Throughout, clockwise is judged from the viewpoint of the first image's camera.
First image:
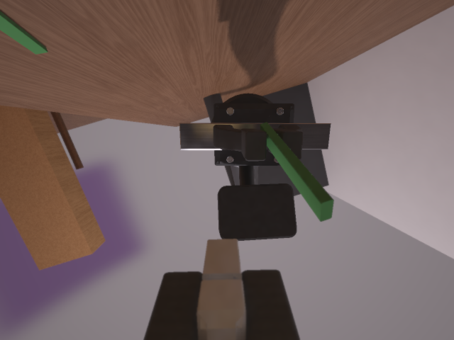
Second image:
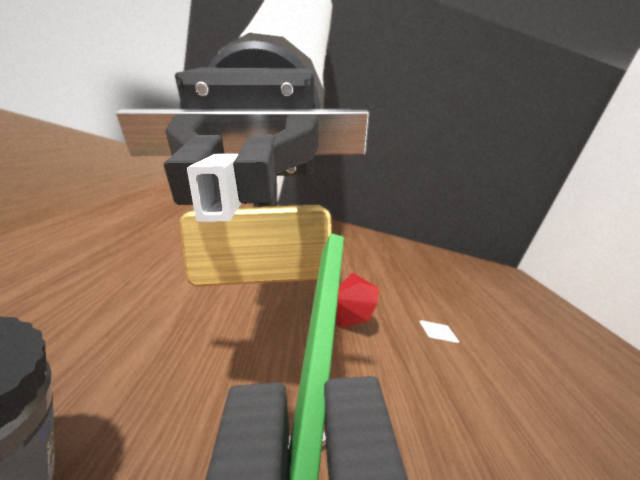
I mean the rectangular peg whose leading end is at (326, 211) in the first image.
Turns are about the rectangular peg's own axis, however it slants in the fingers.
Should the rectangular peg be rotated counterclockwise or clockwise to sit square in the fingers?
Clockwise
